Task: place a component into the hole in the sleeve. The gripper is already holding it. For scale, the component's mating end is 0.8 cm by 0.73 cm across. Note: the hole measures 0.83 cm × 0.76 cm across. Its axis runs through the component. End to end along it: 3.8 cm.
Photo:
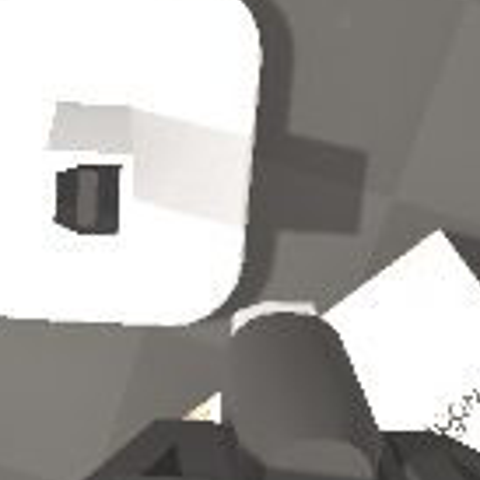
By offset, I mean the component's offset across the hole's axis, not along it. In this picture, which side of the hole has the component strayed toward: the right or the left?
It has strayed toward the right.

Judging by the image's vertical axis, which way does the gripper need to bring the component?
Up

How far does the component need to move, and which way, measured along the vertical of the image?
4.9 mm toward the top
